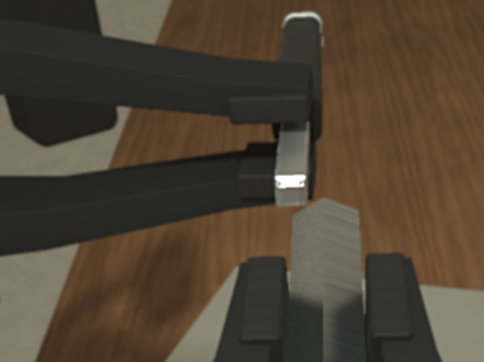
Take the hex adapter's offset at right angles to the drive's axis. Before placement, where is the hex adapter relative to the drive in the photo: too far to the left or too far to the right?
It's too far to the right.
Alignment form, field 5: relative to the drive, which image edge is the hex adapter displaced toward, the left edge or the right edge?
Right edge
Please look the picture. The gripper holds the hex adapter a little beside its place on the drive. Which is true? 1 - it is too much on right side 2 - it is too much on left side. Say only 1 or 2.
1
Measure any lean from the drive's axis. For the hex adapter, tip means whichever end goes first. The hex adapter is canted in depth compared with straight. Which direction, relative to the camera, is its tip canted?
Toward the camera
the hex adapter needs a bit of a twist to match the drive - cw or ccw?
ccw
